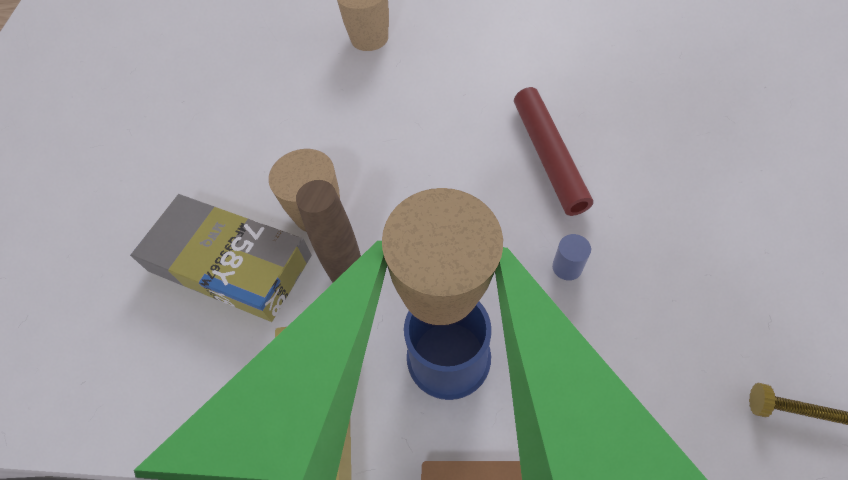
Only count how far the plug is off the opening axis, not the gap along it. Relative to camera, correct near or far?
Far

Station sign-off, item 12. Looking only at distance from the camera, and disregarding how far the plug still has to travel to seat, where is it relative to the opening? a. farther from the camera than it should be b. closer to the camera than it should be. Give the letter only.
b

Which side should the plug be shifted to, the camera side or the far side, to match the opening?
The far side, 2.1 mm.

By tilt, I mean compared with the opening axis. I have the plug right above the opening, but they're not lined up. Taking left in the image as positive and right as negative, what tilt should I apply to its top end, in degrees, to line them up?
3°

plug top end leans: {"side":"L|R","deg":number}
{"side":"R","deg":3}

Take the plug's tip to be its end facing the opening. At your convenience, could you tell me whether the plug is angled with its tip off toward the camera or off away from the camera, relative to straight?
Away

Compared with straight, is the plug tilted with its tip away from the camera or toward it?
It's tilted with its tip away from the camera.

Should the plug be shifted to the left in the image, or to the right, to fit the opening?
It should be shifted to the right.
